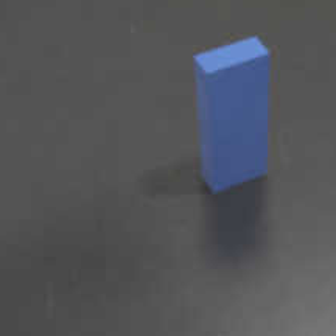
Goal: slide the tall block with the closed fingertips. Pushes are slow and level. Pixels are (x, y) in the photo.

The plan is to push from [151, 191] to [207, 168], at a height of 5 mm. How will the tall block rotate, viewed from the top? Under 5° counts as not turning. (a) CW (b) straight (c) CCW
a
